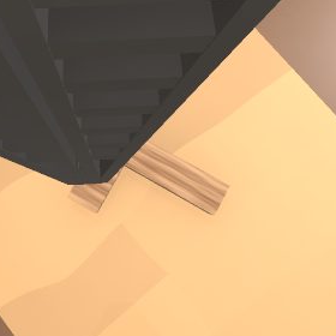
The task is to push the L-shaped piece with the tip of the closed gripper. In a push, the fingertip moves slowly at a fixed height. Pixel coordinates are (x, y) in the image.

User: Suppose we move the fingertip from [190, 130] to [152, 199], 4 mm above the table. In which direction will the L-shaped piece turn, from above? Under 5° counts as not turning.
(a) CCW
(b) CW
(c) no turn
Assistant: b
